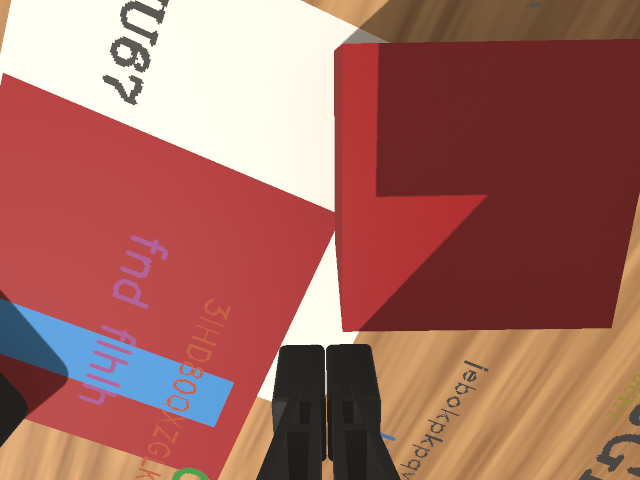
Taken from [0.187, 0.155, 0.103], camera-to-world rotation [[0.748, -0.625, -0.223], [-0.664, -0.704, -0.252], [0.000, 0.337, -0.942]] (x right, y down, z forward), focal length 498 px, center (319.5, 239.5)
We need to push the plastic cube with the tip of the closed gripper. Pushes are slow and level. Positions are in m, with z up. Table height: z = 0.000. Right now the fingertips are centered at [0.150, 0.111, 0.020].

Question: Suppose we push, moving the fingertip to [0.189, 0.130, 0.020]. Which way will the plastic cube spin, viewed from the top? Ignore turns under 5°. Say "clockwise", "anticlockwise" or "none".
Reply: clockwise
